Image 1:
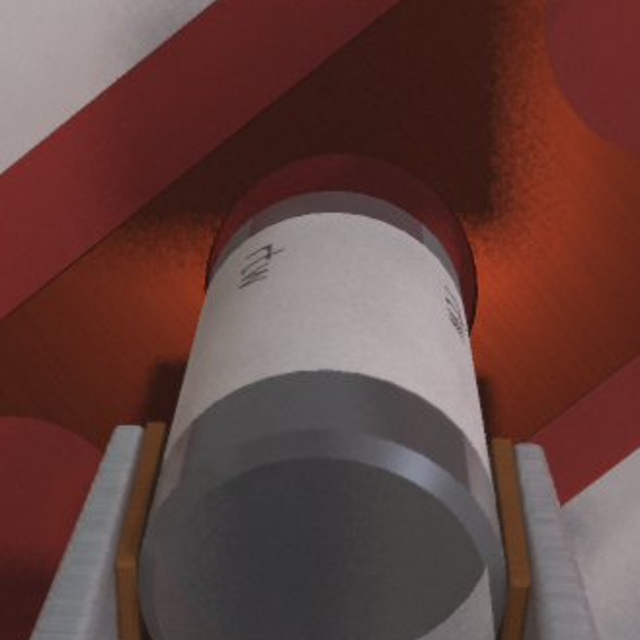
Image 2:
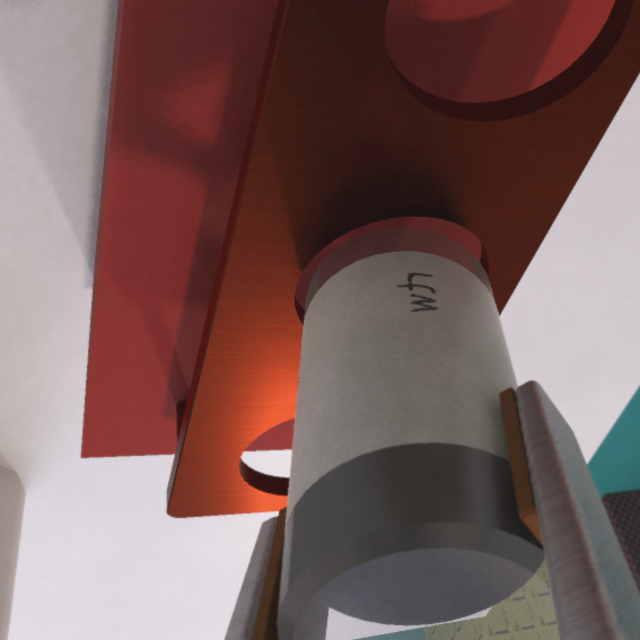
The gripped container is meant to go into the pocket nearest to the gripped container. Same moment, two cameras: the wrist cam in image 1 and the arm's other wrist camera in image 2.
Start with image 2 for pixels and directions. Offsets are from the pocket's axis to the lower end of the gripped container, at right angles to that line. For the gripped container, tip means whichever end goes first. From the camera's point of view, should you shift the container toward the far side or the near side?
The far side

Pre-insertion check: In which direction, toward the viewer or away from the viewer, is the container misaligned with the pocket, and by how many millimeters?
Toward the viewer, 1.9 mm

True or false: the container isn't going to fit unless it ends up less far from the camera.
False

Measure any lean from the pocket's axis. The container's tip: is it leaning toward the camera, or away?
away

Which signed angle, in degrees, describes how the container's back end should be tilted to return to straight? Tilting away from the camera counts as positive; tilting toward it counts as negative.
+17°

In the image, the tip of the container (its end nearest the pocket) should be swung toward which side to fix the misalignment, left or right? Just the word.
left

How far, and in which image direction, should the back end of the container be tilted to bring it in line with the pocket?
6° to the right
